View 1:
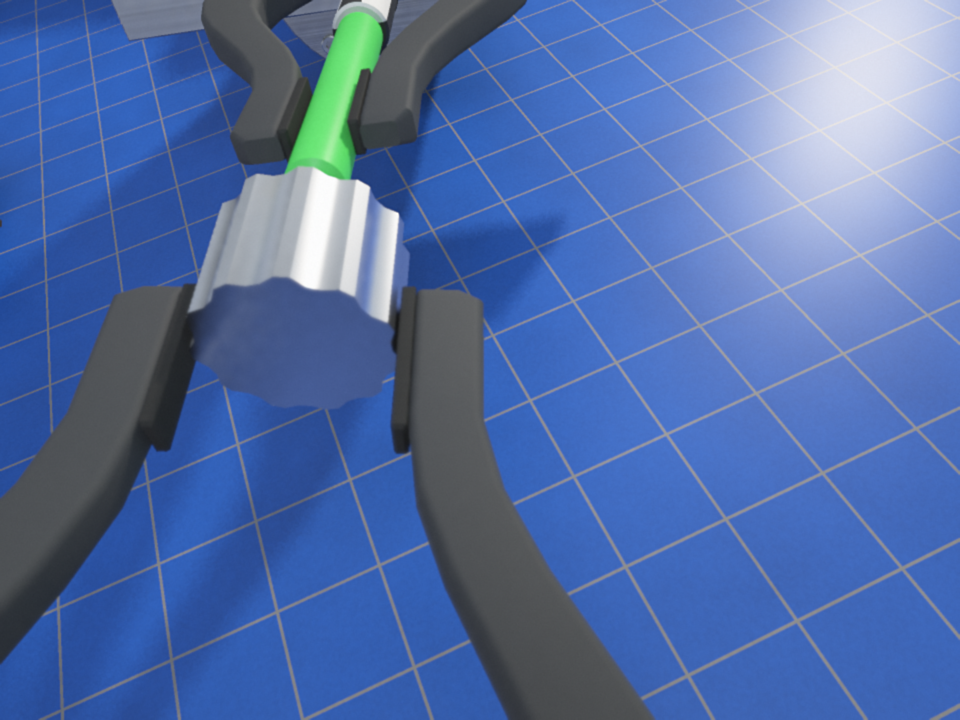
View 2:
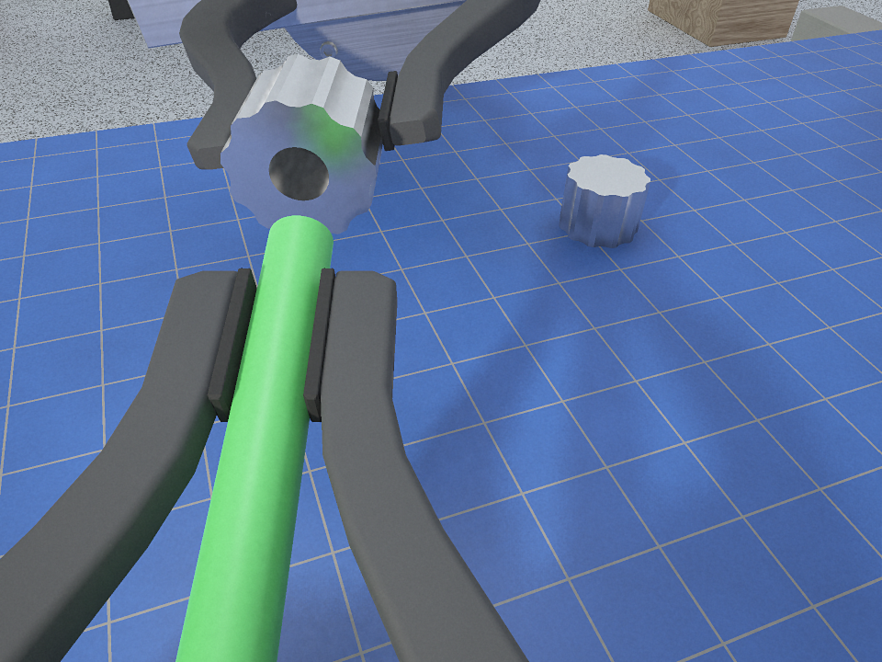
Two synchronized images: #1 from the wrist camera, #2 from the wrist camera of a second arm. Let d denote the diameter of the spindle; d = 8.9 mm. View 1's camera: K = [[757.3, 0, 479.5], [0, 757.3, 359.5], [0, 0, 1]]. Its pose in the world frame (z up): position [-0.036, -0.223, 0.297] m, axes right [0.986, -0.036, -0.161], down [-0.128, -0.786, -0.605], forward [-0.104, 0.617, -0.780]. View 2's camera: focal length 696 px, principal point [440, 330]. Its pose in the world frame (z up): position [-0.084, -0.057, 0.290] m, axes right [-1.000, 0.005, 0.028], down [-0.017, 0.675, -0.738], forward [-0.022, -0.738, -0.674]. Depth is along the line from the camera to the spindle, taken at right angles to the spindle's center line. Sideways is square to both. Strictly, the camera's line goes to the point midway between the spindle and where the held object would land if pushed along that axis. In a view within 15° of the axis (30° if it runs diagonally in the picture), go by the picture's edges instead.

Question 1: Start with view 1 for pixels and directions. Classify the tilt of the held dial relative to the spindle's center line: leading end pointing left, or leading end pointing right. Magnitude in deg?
3 deg left
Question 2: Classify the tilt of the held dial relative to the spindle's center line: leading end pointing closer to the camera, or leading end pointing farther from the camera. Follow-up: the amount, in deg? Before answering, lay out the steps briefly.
If it were straight, the held dial would be seen about 35° from end-on
It's seen about 45° from end-on
Its back end leans 45 - 35 = 10° farther from the camera, so its leading end points closer to the camera
Answer: 10 deg closer
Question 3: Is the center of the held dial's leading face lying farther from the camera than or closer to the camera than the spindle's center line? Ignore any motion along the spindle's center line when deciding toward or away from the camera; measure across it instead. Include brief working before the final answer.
View 1: leading end at [315, 243], spindle at [313, 192]
View 2: leading end at [299, 174], spindle at [302, 231]
Let g be the gap along the axis, d the offset away from view 1's camera, and s the offset to the right in view 1
s ≈ 2.0 mm
In view 1 it looks 6.0 mm out along the axis: 0.53 g + 0.85 d - 0.01 s = 6.0
In view 2 it looks 8.4 mm out along the axis: 0.7 g - 0.5 d - 0.5 s = 8.4
Solving: g = 12.8 mm, d = -0.9 mm
Answer: closer
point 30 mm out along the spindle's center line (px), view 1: [272, 332]
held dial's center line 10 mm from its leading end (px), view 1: [304, 302]
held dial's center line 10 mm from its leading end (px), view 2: [310, 143]
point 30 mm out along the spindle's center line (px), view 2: [324, 107]
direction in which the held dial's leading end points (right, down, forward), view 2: [-0.03, 0.67, -0.74]
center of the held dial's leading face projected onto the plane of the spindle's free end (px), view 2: [287, 232]
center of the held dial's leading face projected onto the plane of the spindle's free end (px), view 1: [329, 191]
